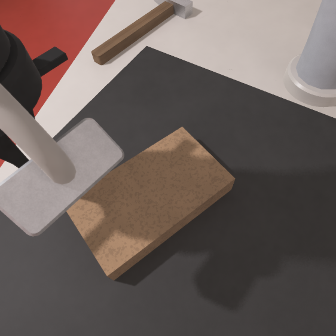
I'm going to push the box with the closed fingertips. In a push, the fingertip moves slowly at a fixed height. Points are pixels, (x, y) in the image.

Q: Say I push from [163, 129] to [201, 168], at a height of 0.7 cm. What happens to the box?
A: It slides, and turns clockwise by about 30° (seen from above).
